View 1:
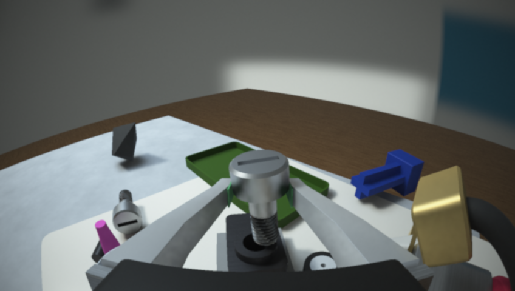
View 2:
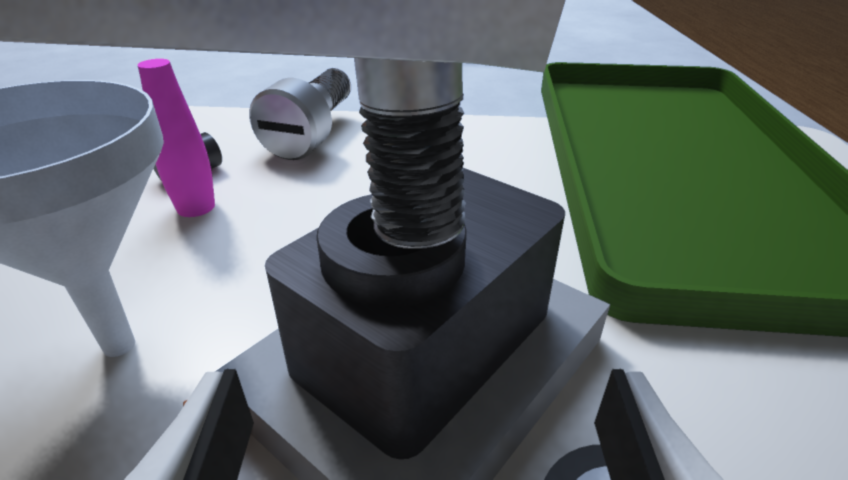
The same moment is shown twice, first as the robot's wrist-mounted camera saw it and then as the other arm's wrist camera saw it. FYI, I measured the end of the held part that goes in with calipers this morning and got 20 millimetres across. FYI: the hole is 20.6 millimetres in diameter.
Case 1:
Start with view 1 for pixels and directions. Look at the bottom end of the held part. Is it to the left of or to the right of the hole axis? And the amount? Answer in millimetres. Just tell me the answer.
7.8 mm right
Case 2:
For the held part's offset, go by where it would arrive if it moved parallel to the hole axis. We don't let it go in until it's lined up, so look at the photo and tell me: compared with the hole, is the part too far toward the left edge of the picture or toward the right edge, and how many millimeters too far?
Toward the right edge, 7.8 mm
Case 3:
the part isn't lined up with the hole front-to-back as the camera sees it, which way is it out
back, away from the camera
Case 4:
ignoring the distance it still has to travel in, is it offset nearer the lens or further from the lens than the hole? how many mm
further from the lens, 1.4 mm
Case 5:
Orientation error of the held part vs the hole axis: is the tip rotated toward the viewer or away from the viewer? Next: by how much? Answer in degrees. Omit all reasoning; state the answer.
0°
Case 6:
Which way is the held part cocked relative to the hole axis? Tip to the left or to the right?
right
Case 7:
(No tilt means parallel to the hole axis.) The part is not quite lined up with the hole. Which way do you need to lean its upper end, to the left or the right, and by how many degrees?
To the right, 5°
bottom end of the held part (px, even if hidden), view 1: x=265, y=237
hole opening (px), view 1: x=255, y=241
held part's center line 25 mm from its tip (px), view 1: x=263, y=212
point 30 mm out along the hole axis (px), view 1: x=255, y=213
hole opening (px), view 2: x=391, y=228
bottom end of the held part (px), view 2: x=419, y=225
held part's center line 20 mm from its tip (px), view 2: x=413, y=137
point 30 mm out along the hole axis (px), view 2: x=386, y=100
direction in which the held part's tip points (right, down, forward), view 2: [0.05, 0.85, 0.53]
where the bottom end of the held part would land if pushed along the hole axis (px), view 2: x=419, y=241
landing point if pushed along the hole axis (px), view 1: x=265, y=240
